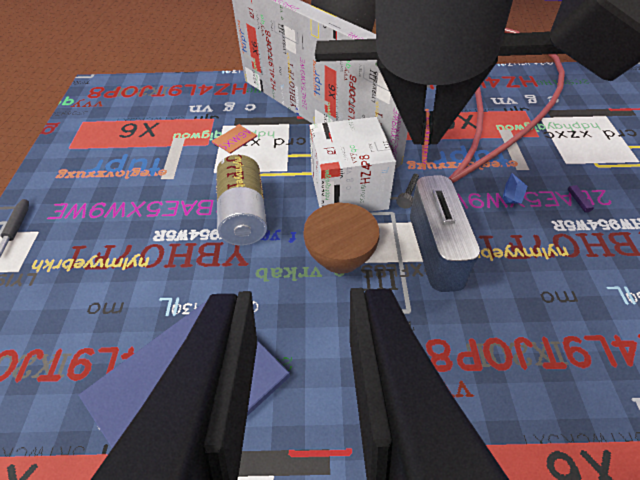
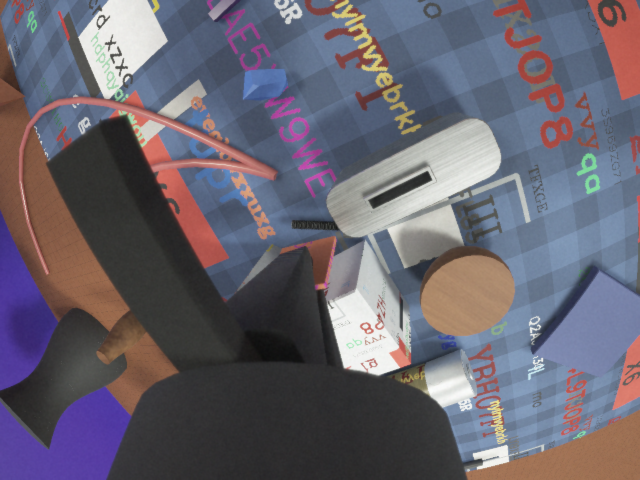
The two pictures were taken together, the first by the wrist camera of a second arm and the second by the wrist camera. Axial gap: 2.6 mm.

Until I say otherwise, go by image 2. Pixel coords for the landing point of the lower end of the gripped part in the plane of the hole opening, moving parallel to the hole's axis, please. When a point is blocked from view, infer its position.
[310, 241]

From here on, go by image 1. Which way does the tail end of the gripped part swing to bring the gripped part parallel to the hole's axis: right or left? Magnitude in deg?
Right, 5°

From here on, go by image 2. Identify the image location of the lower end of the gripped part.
[308, 244]

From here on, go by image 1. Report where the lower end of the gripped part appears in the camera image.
[423, 157]

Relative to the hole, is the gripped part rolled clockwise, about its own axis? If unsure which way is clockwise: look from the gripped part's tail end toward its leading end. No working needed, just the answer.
Yes

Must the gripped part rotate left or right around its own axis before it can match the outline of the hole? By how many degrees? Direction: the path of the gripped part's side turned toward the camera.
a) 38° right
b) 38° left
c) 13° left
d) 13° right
d

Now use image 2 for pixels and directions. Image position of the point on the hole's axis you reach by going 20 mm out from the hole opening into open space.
[401, 207]

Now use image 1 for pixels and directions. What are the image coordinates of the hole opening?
[443, 204]

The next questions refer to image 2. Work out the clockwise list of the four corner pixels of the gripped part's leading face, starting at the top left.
[282, 248], [335, 235], [336, 239], [284, 252]

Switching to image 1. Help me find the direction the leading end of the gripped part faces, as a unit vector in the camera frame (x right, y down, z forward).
[0.11, 0.62, 0.78]

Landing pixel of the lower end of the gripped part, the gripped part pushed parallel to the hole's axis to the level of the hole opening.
[423, 160]

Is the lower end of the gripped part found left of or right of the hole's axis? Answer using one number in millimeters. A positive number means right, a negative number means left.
-20

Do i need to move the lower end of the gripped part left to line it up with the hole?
No

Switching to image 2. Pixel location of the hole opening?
[400, 190]

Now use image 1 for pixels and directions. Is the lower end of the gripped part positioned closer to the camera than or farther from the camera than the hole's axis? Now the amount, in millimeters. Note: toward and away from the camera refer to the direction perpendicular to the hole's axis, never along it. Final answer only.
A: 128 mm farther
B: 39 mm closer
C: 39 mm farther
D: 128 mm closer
C

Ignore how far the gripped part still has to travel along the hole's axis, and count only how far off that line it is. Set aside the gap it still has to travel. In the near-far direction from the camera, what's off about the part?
It's too far from the camera.

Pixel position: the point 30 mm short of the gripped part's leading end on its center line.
[427, 122]

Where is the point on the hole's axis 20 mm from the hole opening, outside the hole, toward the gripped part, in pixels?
[450, 181]

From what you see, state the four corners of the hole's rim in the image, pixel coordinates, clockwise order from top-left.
[435, 190], [441, 190], [452, 219], [445, 219]

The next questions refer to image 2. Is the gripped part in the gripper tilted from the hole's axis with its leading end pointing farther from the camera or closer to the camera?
Closer

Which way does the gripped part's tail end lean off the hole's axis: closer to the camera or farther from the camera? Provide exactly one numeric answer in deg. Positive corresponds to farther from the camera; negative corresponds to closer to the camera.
3

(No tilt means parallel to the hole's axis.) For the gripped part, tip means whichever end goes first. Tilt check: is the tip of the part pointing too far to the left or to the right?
left

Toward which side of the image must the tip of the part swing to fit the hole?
Right
